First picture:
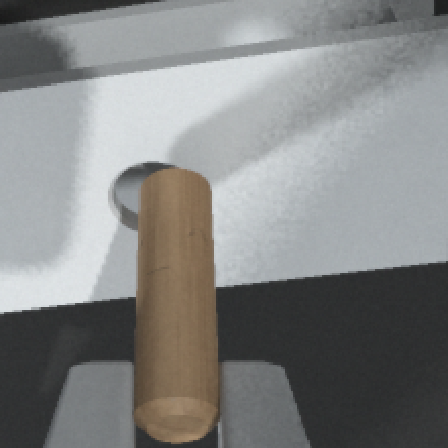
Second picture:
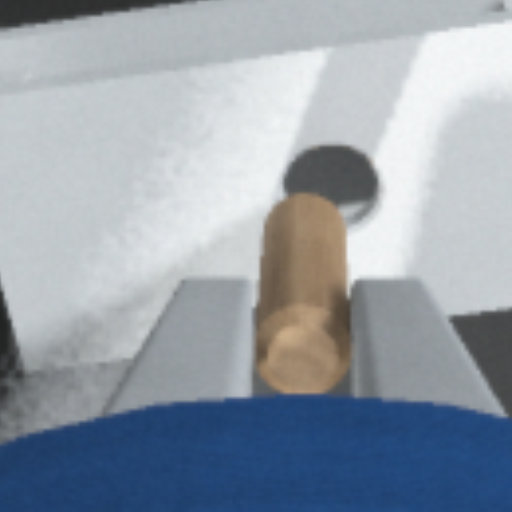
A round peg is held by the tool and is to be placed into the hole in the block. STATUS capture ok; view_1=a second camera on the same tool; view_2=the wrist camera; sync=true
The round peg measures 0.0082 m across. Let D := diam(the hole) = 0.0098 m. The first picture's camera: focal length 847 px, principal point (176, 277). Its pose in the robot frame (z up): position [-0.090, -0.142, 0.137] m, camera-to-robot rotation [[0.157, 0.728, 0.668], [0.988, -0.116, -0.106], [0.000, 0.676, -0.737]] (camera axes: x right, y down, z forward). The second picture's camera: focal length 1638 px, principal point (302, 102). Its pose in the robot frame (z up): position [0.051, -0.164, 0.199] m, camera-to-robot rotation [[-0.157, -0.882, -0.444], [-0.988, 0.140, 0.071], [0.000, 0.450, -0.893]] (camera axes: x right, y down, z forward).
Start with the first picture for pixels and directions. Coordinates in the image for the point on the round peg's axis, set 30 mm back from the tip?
(177, 422)
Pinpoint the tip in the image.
(175, 185)
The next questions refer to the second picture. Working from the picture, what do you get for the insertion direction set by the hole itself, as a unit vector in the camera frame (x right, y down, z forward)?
[0.00, -0.45, 0.89]
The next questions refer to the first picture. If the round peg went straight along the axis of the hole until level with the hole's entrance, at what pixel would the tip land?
(175, 176)
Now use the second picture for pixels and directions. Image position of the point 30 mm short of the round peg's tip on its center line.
(302, 353)
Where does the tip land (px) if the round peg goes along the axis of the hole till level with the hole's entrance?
(304, 219)
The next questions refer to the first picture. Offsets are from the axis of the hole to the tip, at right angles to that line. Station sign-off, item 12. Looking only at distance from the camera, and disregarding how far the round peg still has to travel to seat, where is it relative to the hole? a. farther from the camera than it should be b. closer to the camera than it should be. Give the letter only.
b
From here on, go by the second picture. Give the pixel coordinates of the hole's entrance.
(330, 191)
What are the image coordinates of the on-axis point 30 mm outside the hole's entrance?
(336, 370)
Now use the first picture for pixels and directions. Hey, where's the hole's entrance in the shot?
(153, 198)
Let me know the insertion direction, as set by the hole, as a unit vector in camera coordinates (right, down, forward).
[0.00, -0.68, 0.74]
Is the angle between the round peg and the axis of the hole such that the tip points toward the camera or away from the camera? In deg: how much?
toward, 11°
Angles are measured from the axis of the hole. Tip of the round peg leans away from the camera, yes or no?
No
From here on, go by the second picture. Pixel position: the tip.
(304, 228)
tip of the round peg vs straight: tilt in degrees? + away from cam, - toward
+11°
